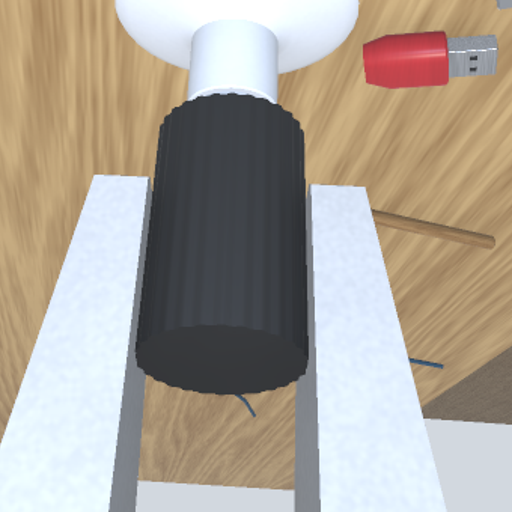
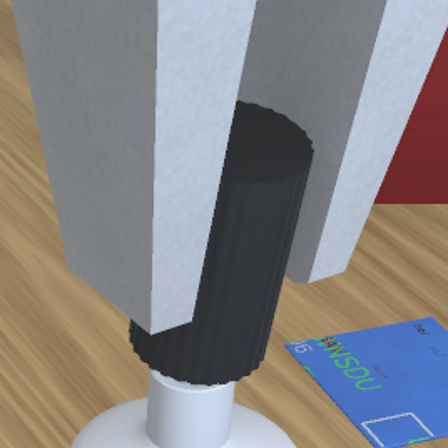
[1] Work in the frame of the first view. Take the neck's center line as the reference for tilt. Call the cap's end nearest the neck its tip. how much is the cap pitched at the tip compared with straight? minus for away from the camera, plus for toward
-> -8°
